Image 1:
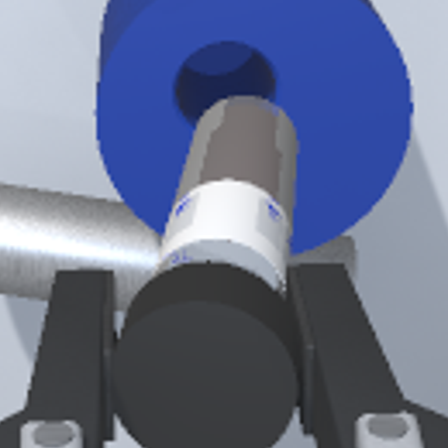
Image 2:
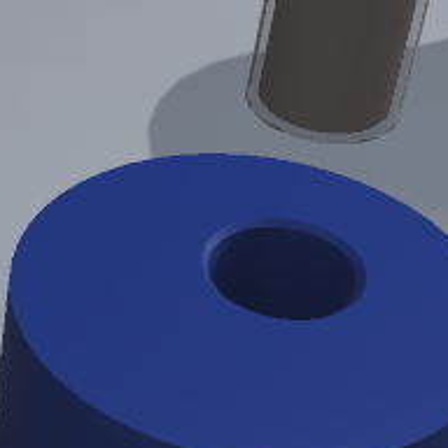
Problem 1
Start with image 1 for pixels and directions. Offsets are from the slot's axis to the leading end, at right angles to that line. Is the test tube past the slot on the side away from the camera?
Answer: Yes
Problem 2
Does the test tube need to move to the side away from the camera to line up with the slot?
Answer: No
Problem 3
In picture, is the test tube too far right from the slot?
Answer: Yes
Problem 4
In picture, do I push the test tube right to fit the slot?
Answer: No
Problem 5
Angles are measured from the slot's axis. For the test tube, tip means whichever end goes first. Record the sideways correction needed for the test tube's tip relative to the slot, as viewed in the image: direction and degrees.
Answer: Left, 7°
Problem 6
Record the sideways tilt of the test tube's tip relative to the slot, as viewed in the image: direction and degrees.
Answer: Right, 7°
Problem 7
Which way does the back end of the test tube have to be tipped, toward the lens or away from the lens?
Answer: Away from the lens
